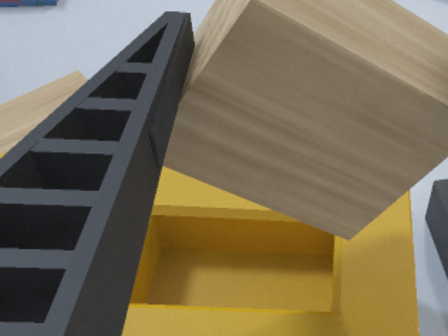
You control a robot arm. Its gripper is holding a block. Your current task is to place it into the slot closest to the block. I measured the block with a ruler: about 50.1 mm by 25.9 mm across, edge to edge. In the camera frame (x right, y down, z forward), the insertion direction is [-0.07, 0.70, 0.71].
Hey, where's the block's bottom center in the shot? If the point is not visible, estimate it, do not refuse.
(258,158)

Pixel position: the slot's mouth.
(236,256)

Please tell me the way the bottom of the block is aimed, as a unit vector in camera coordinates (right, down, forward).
[-0.58, 0.59, 0.56]

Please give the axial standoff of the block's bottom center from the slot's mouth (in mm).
33.2

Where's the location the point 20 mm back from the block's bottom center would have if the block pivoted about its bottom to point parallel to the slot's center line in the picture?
(254,95)

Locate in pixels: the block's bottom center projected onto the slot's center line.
(227,175)

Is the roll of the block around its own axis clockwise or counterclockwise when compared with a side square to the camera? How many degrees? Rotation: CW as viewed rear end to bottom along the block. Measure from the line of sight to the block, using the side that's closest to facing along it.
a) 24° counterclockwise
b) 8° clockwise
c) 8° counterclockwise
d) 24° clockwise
a

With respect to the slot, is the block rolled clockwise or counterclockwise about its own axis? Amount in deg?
1° counterclockwise

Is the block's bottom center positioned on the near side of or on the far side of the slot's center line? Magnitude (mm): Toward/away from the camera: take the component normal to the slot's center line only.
3.9 mm to the far side

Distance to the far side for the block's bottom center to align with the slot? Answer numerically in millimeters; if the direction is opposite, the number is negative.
-3.9

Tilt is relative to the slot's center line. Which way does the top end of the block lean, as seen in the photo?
Right

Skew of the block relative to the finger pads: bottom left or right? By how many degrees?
31° left

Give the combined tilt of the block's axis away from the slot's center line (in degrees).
31
